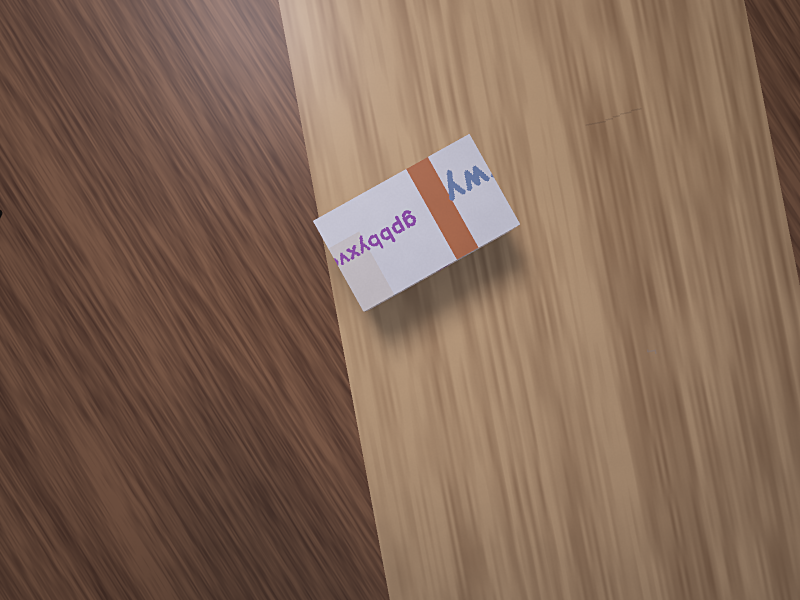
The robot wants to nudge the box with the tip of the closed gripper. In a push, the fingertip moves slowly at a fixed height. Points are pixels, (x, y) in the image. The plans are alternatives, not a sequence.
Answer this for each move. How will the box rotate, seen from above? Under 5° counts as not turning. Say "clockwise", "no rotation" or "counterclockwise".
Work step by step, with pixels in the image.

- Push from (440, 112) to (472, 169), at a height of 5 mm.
Center of mass: (415, 226)
Looking along the push, its line passes 36 mm left of the center of mass.
Pushing on the left turns it clockwise.
Answer: clockwise

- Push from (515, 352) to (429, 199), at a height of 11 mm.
Center of mass: (415, 226)
Looking along the push, its line passes 11 mm right of the center of mass.
Pushing on the right turns it counterclockwise.
Answer: counterclockwise

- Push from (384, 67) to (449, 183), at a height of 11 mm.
Center of mass: (415, 226)
Looking along the push, its line passes 23 mm left of the center of mass.
Pushing on the left turns it clockwise.
Answer: clockwise

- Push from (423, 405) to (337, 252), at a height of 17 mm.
Center of mass: (415, 226)
Looking along the push, its line passes 35 mm left of the center of mass.
Pushing on the left turns it clockwise.
Answer: clockwise

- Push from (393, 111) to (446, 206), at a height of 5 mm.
Center of mass: (415, 226)
Looking along the push, its line passes 17 mm left of the center of mass.
Pushing on the left turns it clockwise.
Answer: clockwise
